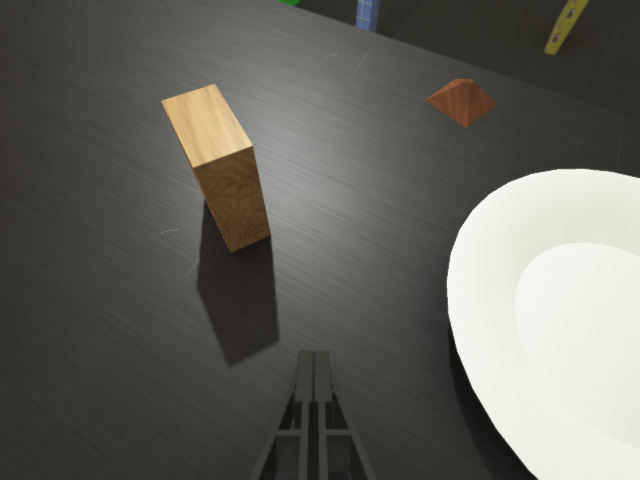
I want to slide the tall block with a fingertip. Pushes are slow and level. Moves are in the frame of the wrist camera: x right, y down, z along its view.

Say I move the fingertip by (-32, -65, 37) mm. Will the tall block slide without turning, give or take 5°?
No
